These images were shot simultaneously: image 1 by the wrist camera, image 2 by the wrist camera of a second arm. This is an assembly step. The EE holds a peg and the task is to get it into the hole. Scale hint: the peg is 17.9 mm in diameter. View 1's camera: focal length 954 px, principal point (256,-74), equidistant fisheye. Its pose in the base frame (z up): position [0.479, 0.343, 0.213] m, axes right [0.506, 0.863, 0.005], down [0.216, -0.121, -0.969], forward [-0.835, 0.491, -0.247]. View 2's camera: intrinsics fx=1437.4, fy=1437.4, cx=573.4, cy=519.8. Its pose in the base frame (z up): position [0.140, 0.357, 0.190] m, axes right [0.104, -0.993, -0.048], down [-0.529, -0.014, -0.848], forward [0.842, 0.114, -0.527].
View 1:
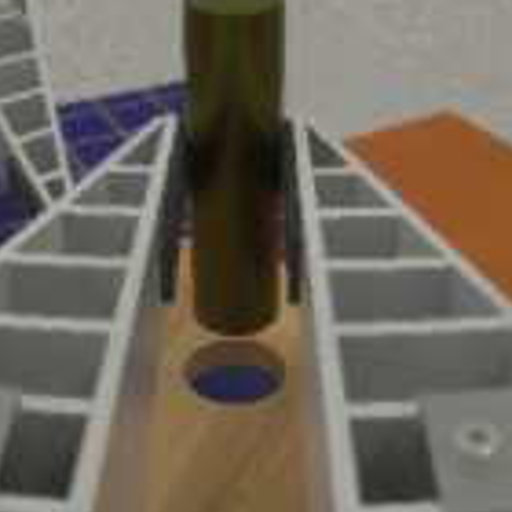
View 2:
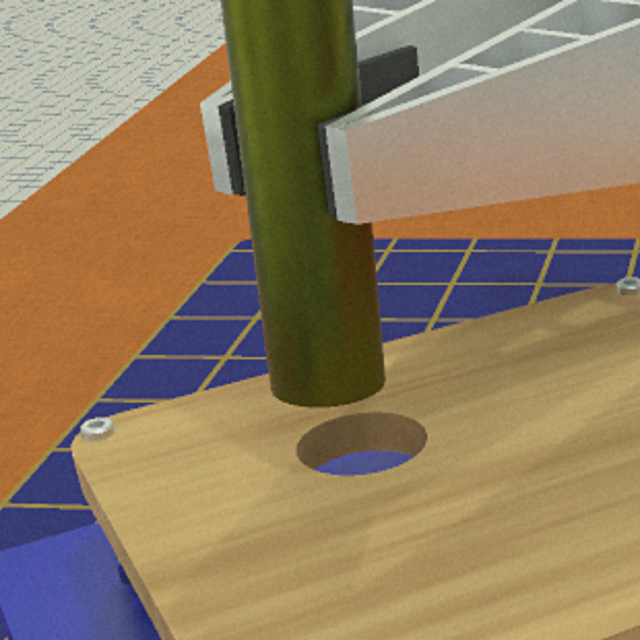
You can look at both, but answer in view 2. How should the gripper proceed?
Tilt the peg's upper end 2° left and 2° closer to the camera, pivoting on its tip. Shift the peg 3.9 mm right and 3.4 mm farther from the camera. Then slide it straight in.
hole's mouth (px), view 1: (235,370)
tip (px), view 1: (235,308)
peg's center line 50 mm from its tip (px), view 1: (234,97)
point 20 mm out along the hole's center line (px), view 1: (234,296)
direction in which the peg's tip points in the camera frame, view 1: [0.00, 0.95, 0.30]
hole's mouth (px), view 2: (361,442)
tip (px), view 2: (328,383)
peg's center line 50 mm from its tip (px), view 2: (293,56)
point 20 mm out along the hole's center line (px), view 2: (345,331)
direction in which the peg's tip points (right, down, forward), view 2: [0.02, 0.87, 0.49]
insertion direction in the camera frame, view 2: [0.05, 0.85, 0.53]
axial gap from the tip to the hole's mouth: 13.0 mm
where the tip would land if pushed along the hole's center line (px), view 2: (339,455)
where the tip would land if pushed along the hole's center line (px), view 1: (236,355)

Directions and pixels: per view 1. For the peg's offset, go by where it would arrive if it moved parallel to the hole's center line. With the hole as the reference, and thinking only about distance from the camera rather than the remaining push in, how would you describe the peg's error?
Further from the camera than the target
